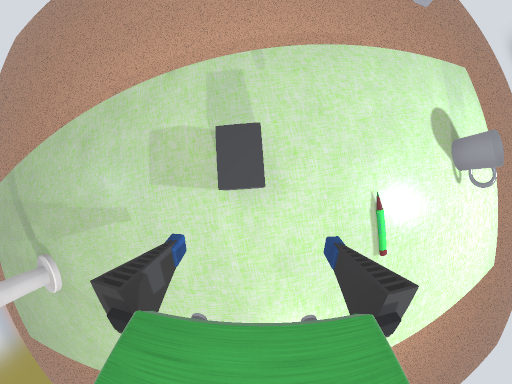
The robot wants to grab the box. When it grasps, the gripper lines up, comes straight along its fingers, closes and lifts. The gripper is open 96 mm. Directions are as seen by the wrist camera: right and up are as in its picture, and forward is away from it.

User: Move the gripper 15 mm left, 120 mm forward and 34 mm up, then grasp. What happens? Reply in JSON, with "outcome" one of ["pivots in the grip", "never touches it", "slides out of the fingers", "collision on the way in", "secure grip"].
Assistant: {"outcome": "slides out of the fingers"}

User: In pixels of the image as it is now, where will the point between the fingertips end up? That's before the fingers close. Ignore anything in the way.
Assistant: [243, 193]
